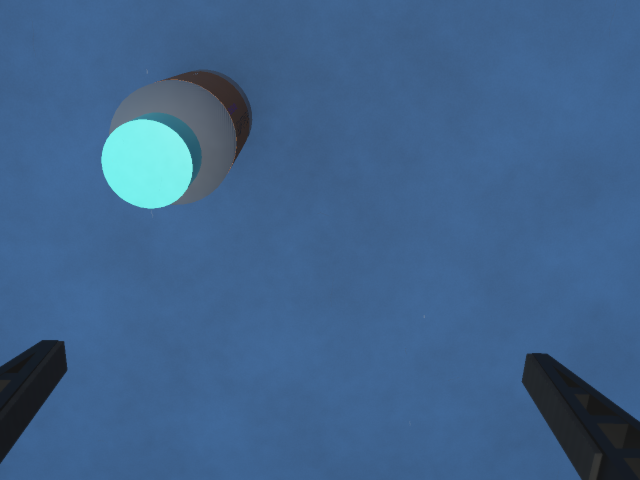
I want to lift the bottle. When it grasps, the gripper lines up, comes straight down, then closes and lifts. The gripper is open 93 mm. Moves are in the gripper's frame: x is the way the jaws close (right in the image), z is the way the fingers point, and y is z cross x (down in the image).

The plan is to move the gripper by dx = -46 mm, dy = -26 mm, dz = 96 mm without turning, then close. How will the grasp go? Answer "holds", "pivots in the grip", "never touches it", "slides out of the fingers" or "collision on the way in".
holds
